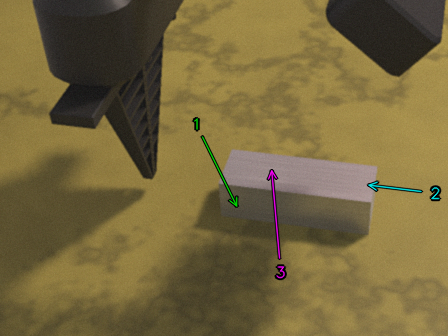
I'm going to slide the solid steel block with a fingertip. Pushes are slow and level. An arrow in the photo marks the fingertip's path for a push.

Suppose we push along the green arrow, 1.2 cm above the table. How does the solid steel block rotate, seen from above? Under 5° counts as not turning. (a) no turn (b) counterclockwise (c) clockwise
b
